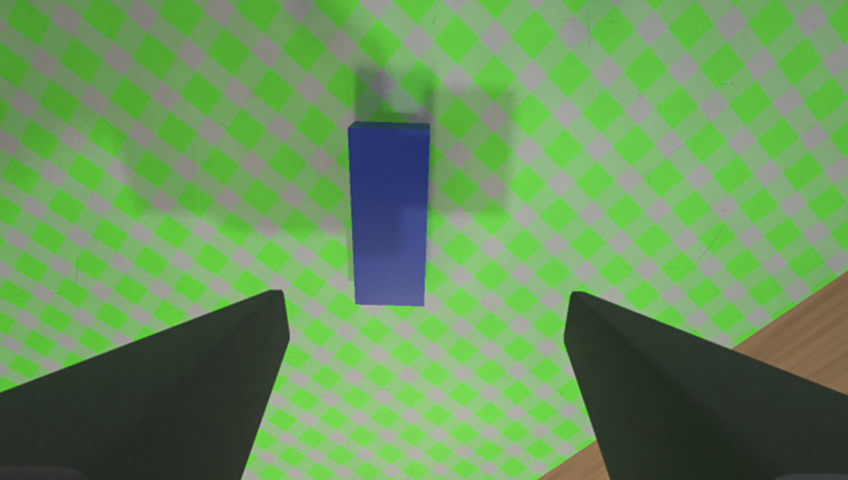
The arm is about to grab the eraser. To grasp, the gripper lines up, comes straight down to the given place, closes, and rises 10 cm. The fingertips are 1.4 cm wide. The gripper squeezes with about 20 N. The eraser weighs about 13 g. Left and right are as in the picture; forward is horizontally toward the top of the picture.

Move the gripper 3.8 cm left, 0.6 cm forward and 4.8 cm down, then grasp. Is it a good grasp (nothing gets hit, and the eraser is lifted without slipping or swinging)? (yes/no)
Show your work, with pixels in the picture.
Open fingertips: [212, 215] and [406, 216]
Their height above the table: 0.4 cm
Way in: a finger hits the eraser at [405, 208].
Answer: no

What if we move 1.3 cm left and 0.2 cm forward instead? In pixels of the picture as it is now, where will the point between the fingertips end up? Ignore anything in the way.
[369, 306]

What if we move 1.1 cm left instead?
[376, 314]

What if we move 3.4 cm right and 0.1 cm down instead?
[575, 312]
